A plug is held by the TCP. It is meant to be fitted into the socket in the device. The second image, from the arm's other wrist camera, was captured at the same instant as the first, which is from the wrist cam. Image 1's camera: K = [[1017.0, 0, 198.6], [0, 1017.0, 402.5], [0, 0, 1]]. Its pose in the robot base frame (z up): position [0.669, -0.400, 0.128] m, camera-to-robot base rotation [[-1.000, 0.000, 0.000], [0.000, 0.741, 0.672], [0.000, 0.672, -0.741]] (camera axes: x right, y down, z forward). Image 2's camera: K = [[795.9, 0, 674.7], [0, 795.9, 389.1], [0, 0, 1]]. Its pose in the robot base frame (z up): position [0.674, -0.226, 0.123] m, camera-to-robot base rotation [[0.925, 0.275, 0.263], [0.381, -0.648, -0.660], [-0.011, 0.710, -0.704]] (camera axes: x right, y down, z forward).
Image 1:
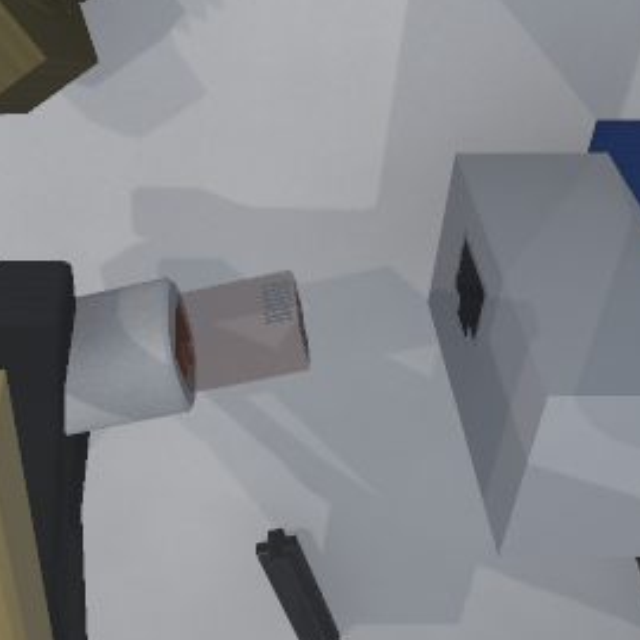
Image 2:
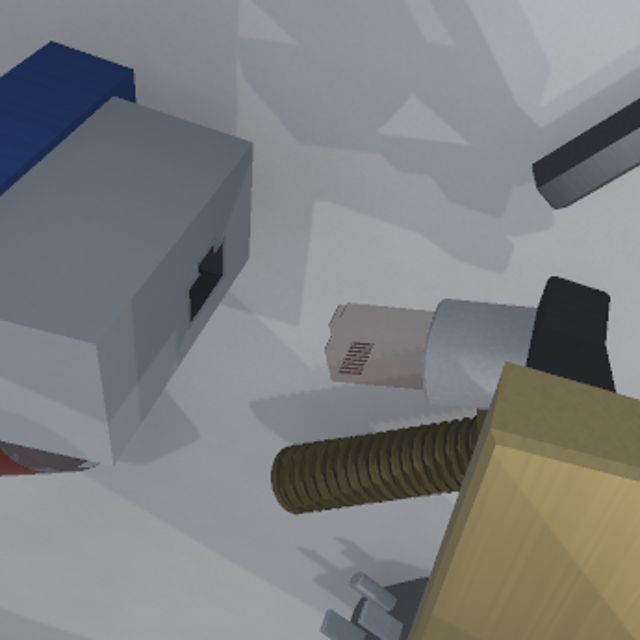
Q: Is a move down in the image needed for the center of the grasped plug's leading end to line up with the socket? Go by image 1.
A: No
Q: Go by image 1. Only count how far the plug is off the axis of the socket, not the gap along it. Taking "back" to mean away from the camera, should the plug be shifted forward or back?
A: back
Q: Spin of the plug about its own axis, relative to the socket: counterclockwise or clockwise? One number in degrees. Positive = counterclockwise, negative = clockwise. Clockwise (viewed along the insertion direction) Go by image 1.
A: -2
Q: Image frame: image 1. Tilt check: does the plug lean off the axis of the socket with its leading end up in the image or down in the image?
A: Up
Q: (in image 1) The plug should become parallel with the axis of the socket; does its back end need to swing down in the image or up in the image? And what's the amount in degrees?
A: Up, 12°
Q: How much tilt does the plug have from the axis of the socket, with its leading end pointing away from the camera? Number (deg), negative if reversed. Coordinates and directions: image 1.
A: -9
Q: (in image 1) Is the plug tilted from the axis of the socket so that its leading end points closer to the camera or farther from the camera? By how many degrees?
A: Closer, 9°
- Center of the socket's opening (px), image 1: (469, 288)
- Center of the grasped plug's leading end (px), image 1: (300, 318)
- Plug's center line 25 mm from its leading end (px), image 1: (106, 358)
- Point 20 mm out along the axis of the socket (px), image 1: (310, 288)
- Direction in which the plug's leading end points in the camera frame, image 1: [0.97, -0.19, -0.18]
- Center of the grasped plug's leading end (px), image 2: (338, 341)
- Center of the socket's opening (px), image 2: (206, 281)
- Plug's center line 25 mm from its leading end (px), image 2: (498, 356)
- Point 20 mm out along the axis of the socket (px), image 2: (338, 319)
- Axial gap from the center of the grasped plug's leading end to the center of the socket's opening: 21 mm
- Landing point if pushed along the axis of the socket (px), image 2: (192, 300)
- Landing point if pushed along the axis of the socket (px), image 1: (477, 318)
